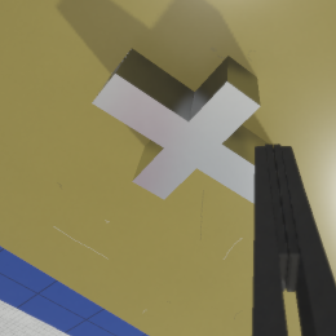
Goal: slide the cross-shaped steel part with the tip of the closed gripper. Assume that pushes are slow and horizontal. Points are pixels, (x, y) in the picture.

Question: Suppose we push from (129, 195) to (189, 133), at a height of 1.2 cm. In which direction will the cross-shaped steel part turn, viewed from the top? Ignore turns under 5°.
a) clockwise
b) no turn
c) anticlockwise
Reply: b
